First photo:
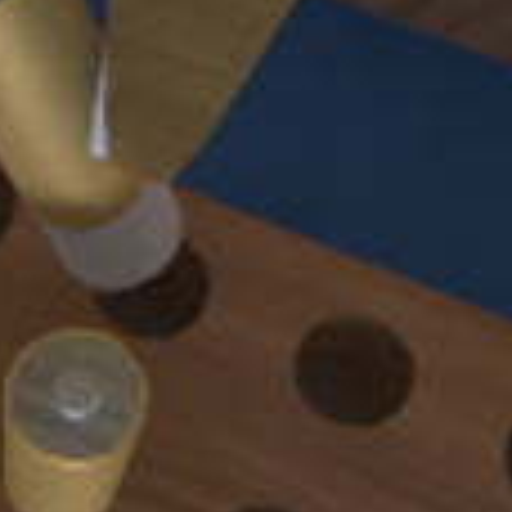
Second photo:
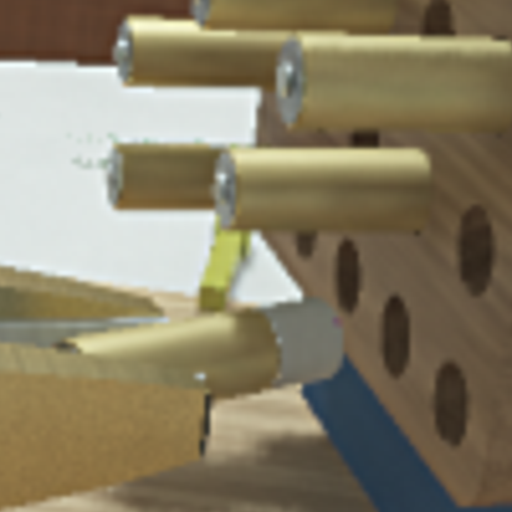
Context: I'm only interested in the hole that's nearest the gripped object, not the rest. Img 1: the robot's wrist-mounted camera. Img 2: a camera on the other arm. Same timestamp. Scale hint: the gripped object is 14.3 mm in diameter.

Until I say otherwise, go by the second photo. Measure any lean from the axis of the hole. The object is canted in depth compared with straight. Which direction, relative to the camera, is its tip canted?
Away from the camera

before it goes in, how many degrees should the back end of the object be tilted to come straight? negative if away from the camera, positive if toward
-19.9°

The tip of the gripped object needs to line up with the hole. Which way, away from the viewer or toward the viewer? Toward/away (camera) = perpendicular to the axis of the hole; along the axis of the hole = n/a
Away

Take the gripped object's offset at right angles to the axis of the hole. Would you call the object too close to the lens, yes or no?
Yes

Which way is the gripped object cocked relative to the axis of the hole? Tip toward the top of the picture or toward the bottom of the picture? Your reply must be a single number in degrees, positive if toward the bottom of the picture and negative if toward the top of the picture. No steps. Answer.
-7.8

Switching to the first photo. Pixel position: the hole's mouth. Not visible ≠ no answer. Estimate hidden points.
x=151, y=285

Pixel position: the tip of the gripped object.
x=121, y=236

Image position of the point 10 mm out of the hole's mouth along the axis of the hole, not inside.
x=160, y=255

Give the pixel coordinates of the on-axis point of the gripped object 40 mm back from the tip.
x=6, y=21

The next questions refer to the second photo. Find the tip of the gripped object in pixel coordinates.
x=318, y=337

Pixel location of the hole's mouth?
x=395, y=336

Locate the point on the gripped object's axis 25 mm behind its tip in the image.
x=199, y=360

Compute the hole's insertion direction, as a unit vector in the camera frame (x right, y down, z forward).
[0.96, 0.02, 0.27]

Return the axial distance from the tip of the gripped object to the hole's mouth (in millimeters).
15.9 mm

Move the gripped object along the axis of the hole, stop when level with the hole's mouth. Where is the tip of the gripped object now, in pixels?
x=405, y=336

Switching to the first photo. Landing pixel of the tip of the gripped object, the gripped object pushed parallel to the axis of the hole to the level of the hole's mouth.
x=111, y=285

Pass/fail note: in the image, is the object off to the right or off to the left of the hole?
Off to the left
